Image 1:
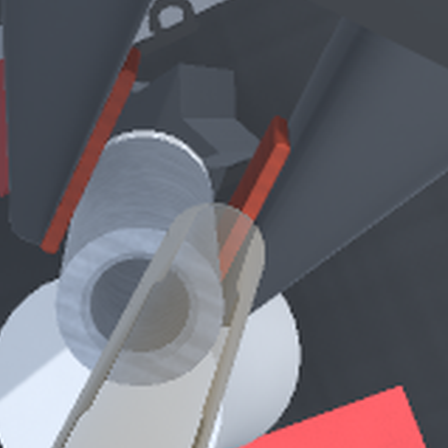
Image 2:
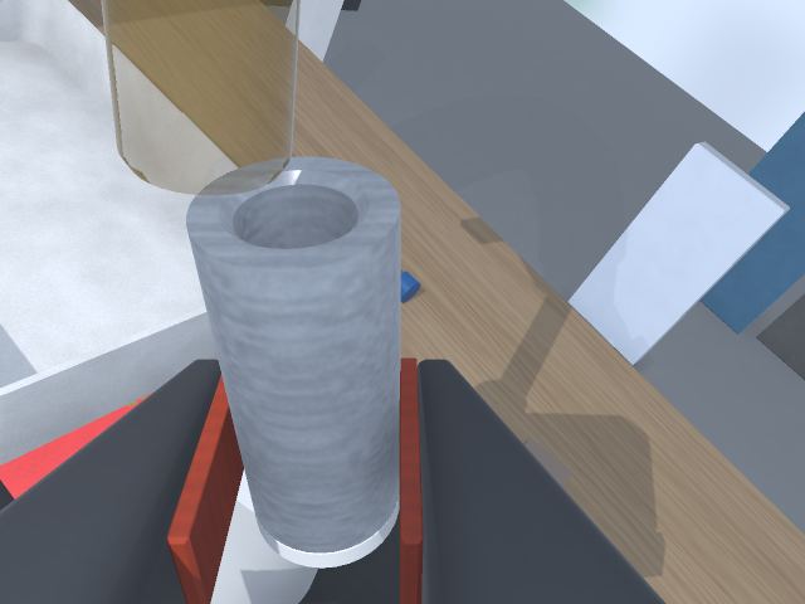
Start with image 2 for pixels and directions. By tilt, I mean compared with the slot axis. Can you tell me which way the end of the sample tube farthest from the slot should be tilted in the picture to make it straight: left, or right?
Left

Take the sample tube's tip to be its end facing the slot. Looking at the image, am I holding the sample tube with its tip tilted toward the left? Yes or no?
Yes

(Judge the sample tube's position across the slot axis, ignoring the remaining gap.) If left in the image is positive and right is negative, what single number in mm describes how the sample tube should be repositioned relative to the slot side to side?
-6.3 mm

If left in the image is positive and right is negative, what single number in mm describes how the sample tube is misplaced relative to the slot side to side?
+6.3 mm

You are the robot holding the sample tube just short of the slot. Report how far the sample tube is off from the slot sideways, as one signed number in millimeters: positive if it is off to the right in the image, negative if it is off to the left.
-6.3 mm

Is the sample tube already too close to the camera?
Yes

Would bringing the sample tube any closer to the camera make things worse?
Yes
